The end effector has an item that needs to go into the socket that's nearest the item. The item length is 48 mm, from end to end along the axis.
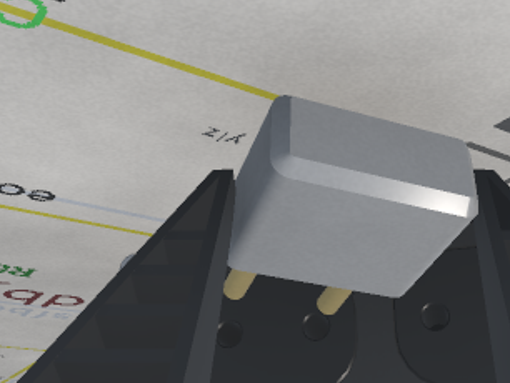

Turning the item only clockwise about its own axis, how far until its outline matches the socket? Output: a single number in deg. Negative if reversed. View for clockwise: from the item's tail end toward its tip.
-2
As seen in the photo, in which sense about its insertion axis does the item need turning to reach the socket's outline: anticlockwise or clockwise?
anticlockwise
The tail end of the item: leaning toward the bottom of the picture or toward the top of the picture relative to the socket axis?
up
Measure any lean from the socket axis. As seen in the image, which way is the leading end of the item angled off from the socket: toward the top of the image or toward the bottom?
bottom
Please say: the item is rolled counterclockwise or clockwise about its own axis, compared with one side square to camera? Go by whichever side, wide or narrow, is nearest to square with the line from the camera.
counterclockwise
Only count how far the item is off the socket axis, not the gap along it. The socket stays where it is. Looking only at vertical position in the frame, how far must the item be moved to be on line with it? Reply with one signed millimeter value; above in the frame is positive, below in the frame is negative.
-2.3 mm
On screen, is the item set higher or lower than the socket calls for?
higher
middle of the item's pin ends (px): (280, 298)
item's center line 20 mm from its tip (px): (317, 245)
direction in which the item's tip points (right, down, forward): [-0.39, 0.60, 0.70]
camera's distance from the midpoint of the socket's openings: 16.7 cm
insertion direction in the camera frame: [0.15, 0.43, 0.89]
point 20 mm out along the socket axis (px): (246, 305)
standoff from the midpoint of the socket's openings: 16.0 mm
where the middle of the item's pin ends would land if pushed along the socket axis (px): (298, 318)
